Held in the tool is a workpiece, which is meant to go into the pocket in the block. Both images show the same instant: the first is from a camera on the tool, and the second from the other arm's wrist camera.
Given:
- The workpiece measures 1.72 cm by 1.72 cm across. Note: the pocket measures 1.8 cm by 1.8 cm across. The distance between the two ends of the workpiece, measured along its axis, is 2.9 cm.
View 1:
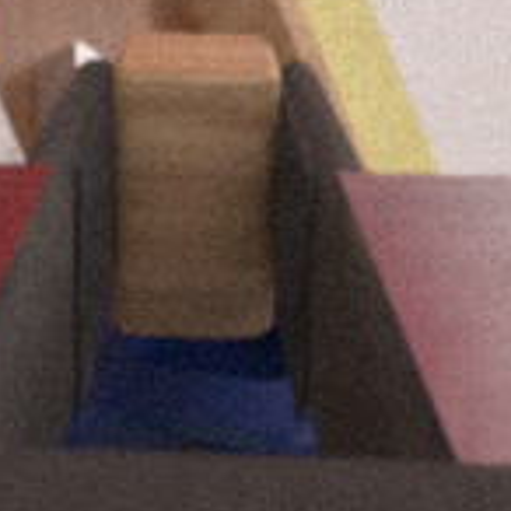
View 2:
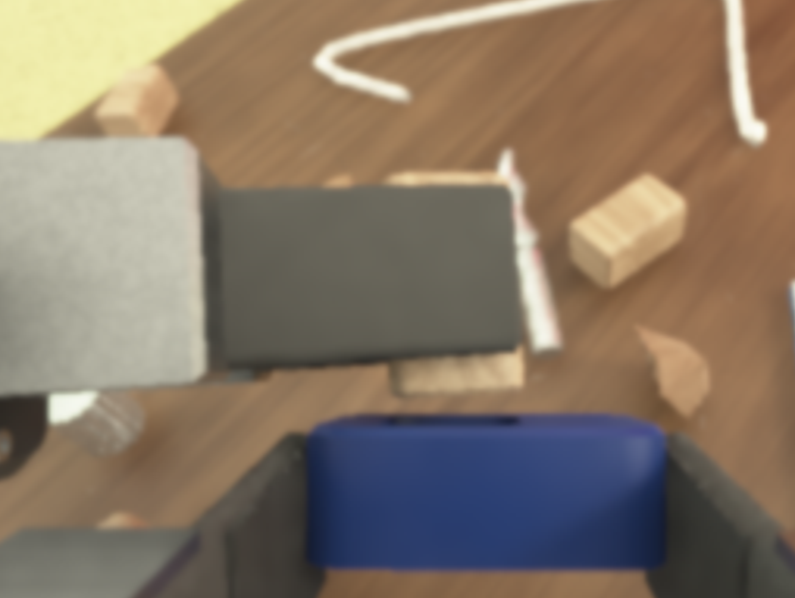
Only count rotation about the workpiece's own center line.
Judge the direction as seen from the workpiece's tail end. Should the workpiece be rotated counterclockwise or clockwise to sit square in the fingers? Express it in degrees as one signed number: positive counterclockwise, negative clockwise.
0
